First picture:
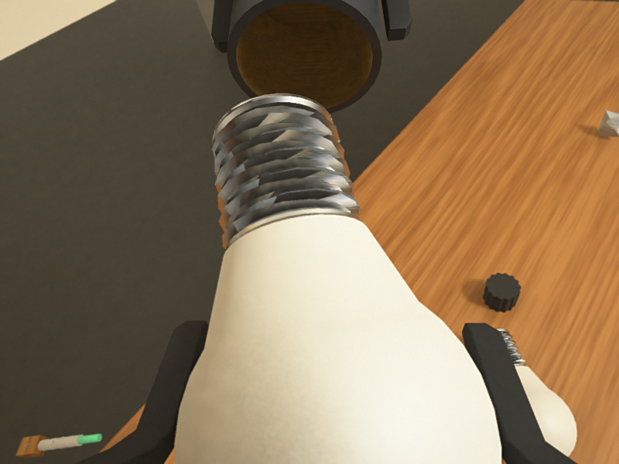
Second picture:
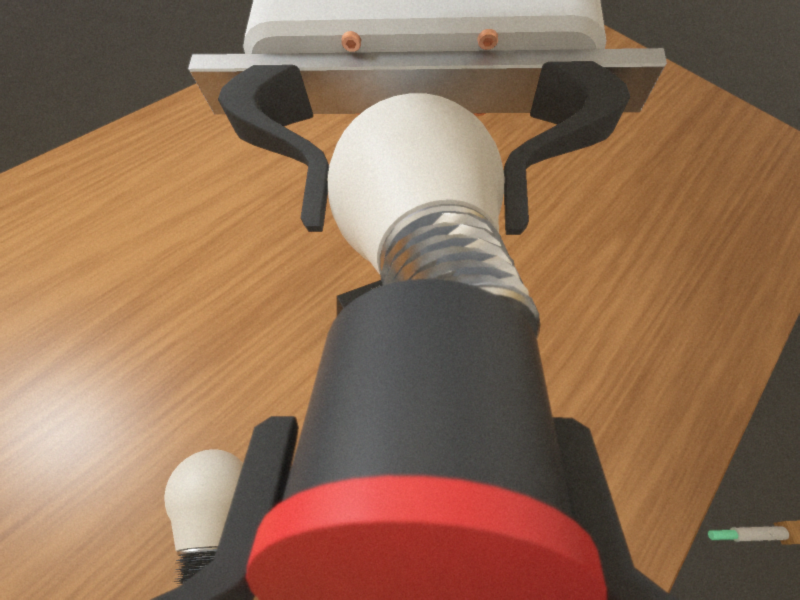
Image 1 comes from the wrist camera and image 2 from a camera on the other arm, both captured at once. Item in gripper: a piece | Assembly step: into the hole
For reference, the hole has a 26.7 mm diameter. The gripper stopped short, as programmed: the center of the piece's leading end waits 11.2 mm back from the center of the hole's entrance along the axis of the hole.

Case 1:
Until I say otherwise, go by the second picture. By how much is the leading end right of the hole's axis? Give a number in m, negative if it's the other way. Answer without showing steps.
0.006
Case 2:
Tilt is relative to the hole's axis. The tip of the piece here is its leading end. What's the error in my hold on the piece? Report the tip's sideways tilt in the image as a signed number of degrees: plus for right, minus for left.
13°
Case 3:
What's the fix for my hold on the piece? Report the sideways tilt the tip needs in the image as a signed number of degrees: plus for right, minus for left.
-13°
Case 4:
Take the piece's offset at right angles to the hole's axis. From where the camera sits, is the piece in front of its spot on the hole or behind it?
behind
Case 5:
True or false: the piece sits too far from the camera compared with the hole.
True
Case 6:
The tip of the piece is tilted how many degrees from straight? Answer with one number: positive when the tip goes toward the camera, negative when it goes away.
-3°
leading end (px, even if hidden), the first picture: (274, 137)
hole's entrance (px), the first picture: (304, 65)
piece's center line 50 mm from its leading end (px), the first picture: (327, 395)
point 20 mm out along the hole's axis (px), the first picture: (301, 151)
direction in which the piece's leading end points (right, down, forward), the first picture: [-0.20, -0.89, 0.42]
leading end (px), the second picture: (470, 345)
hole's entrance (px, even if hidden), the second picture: (430, 362)
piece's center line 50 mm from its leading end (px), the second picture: (418, 195)
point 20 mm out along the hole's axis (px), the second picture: (433, 276)
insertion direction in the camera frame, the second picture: [-0.07, 0.65, -0.76]
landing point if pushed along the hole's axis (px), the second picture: (473, 398)
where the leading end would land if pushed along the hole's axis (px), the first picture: (276, 95)
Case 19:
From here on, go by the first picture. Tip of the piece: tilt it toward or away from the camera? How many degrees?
Toward, 4°
